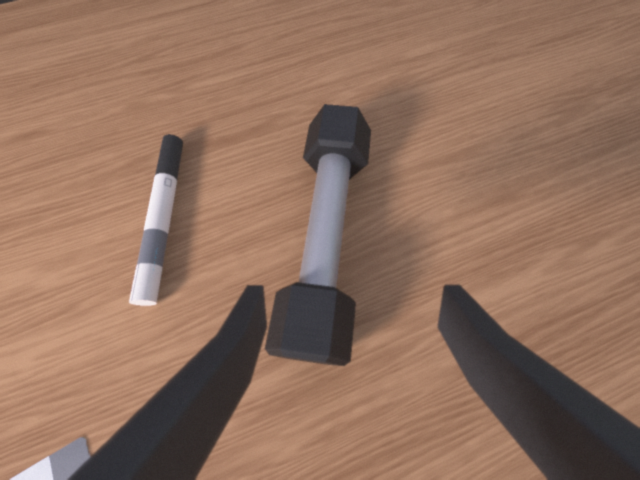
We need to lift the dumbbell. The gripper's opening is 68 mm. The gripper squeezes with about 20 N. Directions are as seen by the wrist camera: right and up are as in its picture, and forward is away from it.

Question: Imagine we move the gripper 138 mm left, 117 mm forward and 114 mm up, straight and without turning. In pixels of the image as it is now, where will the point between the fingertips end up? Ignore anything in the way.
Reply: (159, 127)

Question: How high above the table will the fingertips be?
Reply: 31 mm

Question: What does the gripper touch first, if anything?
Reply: Nothing

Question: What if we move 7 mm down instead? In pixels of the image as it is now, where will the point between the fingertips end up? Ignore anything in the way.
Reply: (352, 324)

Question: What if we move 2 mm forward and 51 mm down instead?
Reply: (351, 435)

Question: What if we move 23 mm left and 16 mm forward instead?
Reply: (295, 298)

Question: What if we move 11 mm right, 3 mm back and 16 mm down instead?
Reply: (382, 350)

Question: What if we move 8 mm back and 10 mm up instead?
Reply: (354, 285)

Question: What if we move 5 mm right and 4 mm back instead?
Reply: (366, 309)

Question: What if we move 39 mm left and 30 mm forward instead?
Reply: (266, 293)

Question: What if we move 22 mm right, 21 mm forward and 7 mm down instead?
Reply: (394, 312)
